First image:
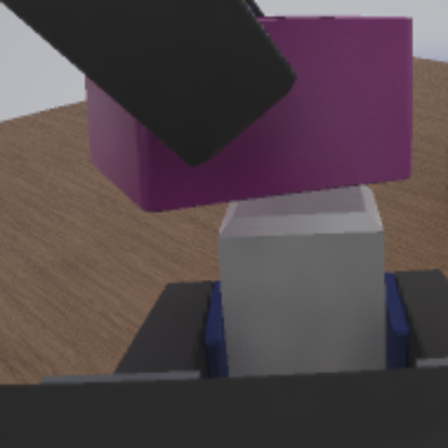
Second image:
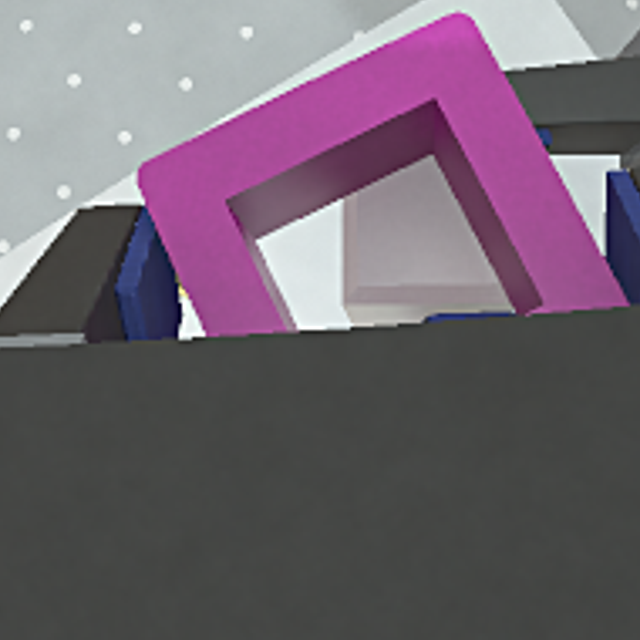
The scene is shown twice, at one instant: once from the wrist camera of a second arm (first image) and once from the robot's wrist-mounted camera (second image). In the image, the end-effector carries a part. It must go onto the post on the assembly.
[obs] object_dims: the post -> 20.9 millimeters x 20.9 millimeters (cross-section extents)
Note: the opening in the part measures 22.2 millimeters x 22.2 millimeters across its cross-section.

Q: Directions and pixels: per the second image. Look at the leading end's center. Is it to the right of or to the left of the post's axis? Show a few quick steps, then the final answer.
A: Leading end at (388, 284), post at (431, 211)
Gap along the axis ≈ 3.3 mm
Pushed straight on, it lands at (389, 288)
Its miss has a component of 42.3 px left
Scale that way ≈ 8.75 px/mm
Offset = 42.3 / 8.75 = 4.8 mm
Final answer: Left

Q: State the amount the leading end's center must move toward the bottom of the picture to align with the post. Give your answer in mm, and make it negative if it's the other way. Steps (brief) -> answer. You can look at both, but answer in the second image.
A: Leading end at (388, 284), post at (431, 211)
Gap along the axis ≈ 3.3 mm
Pushed straight on, it lands at (389, 288)
Its miss has a component of 76.4 px toward the bottom of the picture
Scale that way ≈ 8.65 px/mm
Offset = 76.4 / 8.65 = 8.8 mm
Final answer: -8.8

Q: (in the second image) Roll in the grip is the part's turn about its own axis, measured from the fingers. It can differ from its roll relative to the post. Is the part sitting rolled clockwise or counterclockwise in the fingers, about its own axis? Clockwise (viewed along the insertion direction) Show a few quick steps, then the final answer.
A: Across its leading end, its midline runs from (242, 357) to (532, 212)
Square in the fingers, that would run from (226, 295) to (550, 272)
So it's rolled about 23° counterclockwise
Final answer: Counterclockwise

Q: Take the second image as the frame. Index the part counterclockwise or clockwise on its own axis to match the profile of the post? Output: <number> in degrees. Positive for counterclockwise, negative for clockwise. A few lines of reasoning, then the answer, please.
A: Across its leading end, its midline runs from (242, 357) to (532, 212)
Matched to the post, that would run from (226, 286) to (551, 281)
So it's rolled about 26° counterclockwise
Final answer: -26

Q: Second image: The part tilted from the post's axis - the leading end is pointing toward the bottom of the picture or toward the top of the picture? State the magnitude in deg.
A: 1° down

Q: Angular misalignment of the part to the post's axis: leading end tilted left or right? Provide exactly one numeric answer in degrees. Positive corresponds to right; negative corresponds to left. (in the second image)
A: 1
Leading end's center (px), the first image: (238, 168)
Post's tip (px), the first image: (300, 197)
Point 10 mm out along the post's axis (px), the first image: (297, 125)
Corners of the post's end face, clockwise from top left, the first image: (243, 185), (359, 181), (366, 212), (232, 217)
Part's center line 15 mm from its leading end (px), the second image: (384, 262)
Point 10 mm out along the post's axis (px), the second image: (433, 194)
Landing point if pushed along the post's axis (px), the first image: (239, 191)
